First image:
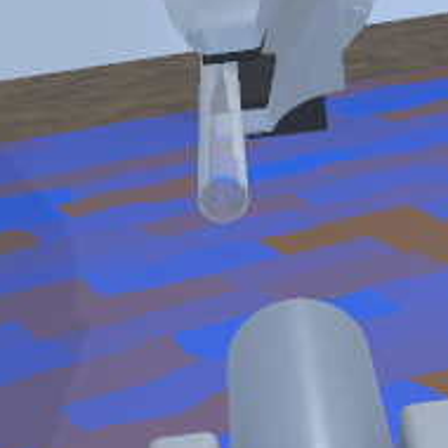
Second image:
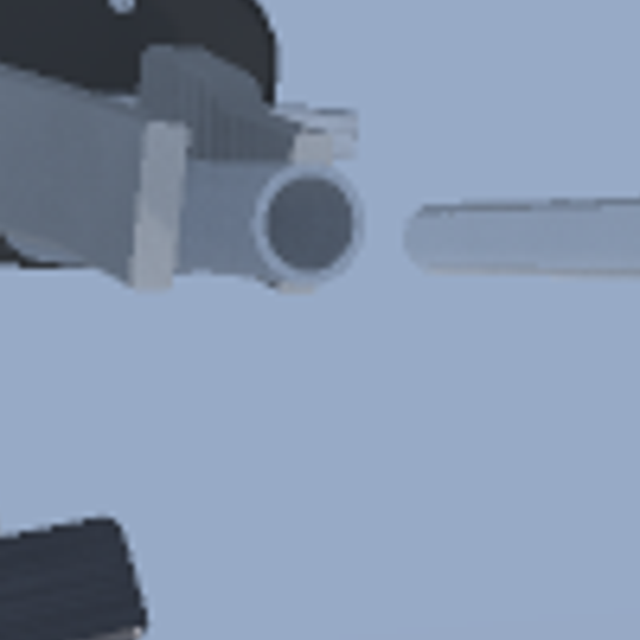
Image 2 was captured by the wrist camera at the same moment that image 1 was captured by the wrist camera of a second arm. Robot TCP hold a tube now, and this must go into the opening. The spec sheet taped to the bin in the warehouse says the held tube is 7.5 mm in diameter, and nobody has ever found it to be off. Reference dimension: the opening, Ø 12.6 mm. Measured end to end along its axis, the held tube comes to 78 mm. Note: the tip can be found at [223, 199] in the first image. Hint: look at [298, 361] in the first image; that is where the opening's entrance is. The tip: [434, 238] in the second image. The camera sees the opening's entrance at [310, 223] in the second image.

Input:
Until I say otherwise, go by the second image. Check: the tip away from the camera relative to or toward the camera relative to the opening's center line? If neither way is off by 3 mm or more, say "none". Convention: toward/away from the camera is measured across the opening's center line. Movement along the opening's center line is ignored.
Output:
Toward

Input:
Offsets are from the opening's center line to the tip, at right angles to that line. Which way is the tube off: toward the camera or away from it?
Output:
Toward the camera, 7.5 mm.

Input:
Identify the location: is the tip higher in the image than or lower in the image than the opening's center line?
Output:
Lower

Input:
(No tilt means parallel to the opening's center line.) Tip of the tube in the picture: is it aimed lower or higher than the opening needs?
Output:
lower

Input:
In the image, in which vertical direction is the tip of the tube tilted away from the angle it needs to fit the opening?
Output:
Down
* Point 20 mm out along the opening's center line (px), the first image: [286, 281]
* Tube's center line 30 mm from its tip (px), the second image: [586, 238]
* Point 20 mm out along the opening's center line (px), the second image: [380, 227]
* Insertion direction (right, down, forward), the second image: [-0.47, -0.04, 0.88]
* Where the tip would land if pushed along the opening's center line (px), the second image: [256, 227]
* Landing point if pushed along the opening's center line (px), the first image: [230, 365]
